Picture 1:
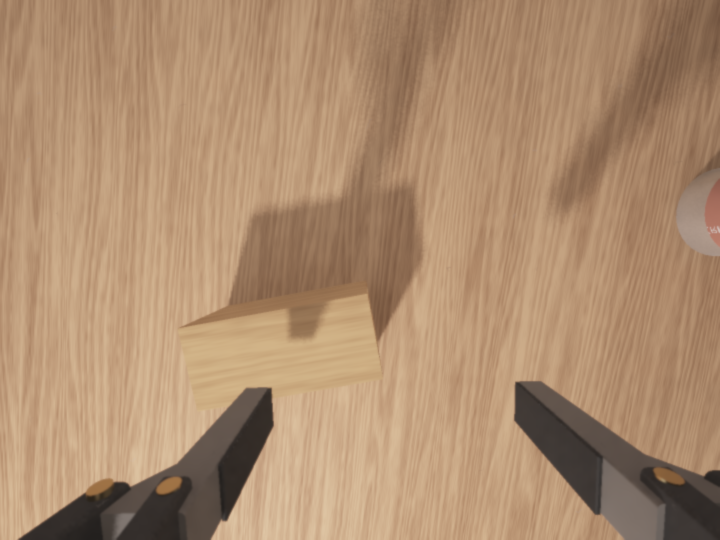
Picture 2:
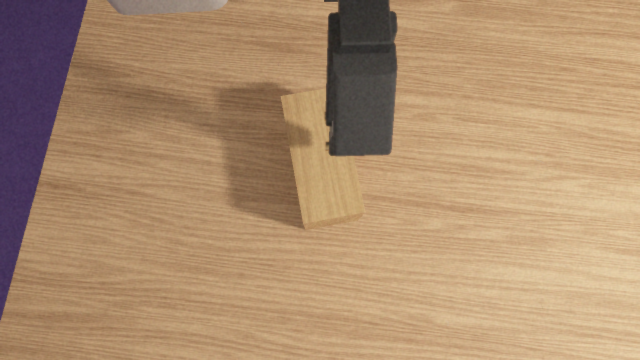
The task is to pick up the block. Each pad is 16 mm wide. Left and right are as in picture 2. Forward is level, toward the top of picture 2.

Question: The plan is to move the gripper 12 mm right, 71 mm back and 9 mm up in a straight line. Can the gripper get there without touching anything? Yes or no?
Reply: Yes
